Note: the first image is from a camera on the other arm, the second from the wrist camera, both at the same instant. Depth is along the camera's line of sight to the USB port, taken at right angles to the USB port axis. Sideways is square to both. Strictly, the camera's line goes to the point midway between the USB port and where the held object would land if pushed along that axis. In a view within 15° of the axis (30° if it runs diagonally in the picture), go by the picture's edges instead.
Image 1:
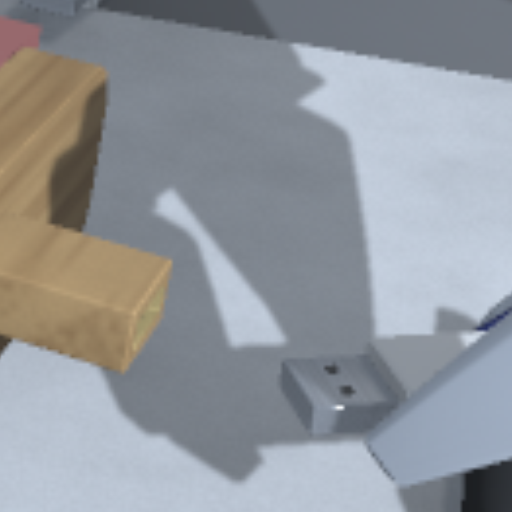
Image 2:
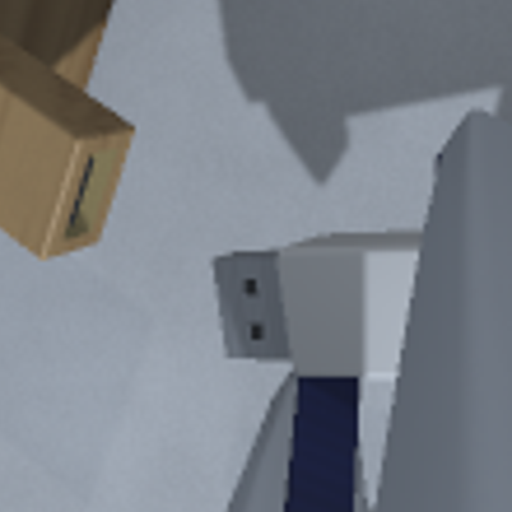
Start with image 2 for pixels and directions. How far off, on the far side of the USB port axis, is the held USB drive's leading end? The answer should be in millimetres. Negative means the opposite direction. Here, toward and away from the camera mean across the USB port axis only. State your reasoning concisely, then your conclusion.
Image 2: tip at (230, 304), USB port at (90, 194)
Image 1: tip at (295, 396), USB port at (149, 316)
Let g be the gap along the axis, d the offset away from image 2's camera, and s the offset downward in image 2
s ≈ 0.8 mm
In image 2 it looks 21.0 mm out along the axis: 0.84 g + 0.54 d = 21.0
In image 1 it looks 4.5 mm across the axis (down is positive): 1.0 d - 0.08 s = 4.5
Solving: g = 22.1 mm, d = 4.6 mm
=> 4.6
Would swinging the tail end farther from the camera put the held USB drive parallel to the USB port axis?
Yes
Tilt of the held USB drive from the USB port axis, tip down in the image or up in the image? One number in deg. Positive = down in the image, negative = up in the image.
26
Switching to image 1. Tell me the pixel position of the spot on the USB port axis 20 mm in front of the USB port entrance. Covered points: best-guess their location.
(292, 359)
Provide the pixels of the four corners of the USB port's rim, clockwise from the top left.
(165, 281), (159, 311), (132, 351), (138, 320)
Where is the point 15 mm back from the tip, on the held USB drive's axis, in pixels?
(403, 390)
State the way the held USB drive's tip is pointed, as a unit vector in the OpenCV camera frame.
[-0.99, 0.04, -0.12]
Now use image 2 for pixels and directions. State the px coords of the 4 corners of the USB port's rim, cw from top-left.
(89, 154), (118, 147), (90, 232), (62, 241)
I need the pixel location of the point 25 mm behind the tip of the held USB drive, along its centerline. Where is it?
(399, 303)
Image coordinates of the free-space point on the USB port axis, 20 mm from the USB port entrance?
(208, 280)
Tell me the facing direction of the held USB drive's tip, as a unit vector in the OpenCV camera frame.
[-0.83, 0.10, 0.55]
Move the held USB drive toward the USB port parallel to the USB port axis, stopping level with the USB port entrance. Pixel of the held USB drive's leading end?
(102, 211)
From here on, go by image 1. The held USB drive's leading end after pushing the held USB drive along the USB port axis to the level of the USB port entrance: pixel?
(138, 347)
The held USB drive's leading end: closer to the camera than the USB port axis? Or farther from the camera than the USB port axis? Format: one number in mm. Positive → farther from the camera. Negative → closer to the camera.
-1.1
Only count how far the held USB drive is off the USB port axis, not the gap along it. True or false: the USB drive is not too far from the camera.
True
